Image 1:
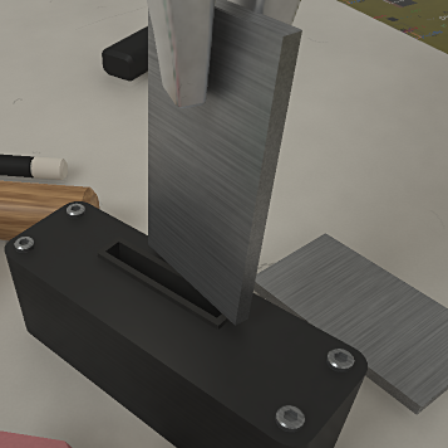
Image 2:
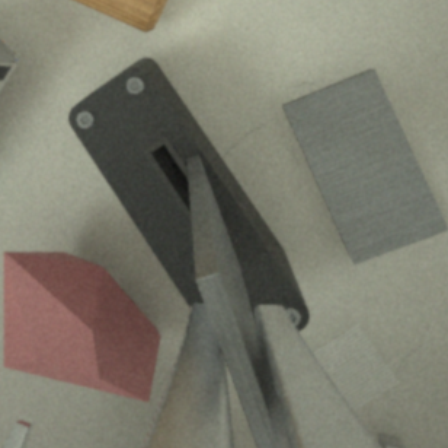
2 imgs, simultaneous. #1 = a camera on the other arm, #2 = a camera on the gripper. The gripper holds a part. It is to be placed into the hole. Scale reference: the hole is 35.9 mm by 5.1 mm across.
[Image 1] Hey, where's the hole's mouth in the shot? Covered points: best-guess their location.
(164, 276)

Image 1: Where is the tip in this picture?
(194, 279)

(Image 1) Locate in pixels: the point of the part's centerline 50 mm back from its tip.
(211, 67)

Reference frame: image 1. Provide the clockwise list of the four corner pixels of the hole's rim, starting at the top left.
(105, 251), (118, 241), (230, 305), (217, 318)

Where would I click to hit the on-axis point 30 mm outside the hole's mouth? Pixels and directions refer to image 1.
(163, 170)

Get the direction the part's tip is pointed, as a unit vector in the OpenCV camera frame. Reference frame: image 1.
[0.04, 0.69, 0.72]

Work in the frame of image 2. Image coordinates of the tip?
(213, 211)

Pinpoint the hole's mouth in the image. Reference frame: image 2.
(191, 198)

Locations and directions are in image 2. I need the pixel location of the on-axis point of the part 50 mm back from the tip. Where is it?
(237, 335)

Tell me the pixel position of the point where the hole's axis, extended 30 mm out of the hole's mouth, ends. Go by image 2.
(190, 254)

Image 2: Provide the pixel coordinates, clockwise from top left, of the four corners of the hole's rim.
(150, 153), (164, 143), (232, 245), (218, 254)

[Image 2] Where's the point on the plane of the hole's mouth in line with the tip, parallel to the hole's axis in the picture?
(213, 211)

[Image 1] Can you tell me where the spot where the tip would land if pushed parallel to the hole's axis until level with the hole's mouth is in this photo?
(194, 281)

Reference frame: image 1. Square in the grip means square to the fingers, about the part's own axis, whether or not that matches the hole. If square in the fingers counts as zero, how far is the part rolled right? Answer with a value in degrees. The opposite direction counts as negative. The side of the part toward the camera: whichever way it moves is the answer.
18

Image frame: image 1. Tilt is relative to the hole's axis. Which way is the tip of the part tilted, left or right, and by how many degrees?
Left, 2 degrees

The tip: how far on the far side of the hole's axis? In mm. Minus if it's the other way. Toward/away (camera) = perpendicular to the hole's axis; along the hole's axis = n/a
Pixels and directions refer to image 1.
-1.4

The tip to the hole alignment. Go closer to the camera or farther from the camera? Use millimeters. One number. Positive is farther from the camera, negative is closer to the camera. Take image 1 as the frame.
1.4

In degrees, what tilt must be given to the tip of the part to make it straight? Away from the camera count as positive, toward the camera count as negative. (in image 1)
+2°

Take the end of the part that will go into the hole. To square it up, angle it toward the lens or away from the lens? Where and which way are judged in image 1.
Away from the lens

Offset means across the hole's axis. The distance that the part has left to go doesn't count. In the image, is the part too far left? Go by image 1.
No

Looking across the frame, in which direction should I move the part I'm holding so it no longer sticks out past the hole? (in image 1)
To the left.

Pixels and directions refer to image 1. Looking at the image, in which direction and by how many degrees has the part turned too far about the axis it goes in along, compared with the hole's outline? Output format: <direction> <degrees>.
clockwise 14

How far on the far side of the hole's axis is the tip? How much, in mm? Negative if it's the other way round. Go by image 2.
3.7

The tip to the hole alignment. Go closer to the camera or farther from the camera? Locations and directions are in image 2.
Closer
